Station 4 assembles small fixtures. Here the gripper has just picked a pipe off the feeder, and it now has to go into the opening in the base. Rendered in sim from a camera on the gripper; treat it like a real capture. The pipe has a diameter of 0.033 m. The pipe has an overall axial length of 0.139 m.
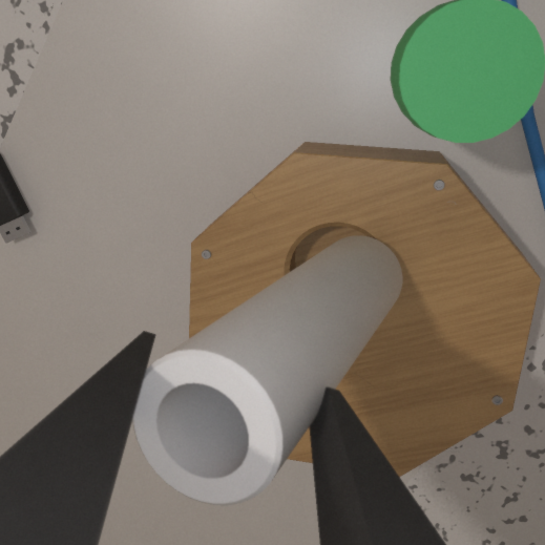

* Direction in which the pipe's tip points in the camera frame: [0.39, -0.23, 0.89]
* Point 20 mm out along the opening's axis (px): (332, 290)
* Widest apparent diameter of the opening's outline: 96 px
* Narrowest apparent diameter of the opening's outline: 90 px
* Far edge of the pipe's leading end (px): (351, 317)
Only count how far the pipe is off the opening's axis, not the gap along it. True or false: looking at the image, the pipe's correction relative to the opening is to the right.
False
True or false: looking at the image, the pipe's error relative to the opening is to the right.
True
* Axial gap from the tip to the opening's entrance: 5.1 mm
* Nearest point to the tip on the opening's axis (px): (335, 277)
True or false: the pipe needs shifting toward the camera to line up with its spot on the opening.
False
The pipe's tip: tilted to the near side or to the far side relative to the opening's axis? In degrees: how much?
Far side, 3 degrees
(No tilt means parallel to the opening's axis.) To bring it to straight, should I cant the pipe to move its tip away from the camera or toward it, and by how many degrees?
Tip toward the camera, 3°
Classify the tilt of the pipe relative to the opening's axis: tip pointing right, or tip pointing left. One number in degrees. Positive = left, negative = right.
-11
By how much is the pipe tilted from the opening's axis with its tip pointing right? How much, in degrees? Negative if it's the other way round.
11
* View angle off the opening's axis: 18 degrees
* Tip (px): (358, 277)
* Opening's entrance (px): (336, 273)
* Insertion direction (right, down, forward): [0.21, -0.32, 0.92]
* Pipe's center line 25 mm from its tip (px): (343, 293)
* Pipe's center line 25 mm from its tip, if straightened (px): (356, 299)
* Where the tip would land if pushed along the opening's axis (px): (359, 273)
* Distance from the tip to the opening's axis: 8.9 mm
